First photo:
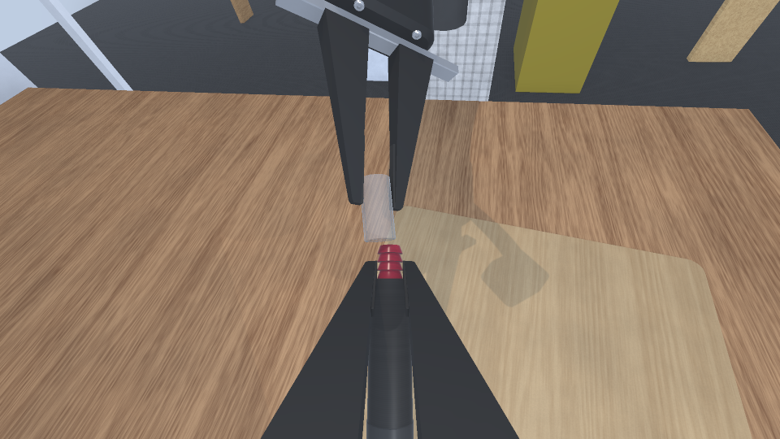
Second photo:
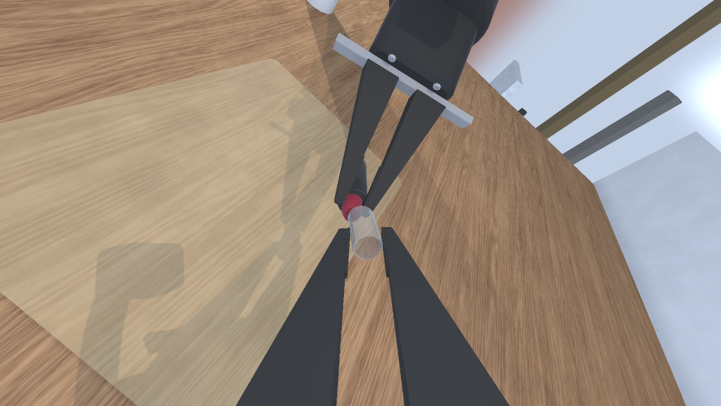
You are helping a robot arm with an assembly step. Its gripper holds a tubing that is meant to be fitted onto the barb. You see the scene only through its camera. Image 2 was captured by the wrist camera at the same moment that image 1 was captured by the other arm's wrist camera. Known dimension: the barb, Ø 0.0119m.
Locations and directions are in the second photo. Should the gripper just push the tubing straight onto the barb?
Not yet. Swing the tubing's rear end 7 degrees to the left, pivoting on its leading end. Move the tubing 5.1 mm to the left. Then guide it straight on.
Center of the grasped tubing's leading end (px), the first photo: [380, 240]
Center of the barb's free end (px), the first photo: [389, 245]
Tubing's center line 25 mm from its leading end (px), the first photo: [375, 188]
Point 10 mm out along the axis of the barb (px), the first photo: [389, 225]
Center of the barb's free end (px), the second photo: [351, 214]
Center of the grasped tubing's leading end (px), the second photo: [360, 217]
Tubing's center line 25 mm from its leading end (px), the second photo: [366, 242]
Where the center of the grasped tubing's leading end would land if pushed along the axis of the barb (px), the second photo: [360, 215]
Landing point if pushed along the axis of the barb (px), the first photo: [380, 245]

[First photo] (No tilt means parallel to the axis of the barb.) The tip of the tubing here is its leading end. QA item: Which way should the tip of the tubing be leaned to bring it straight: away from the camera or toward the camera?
The tip should be leaned 4° toward the camera.

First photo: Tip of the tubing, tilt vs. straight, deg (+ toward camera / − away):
-4°
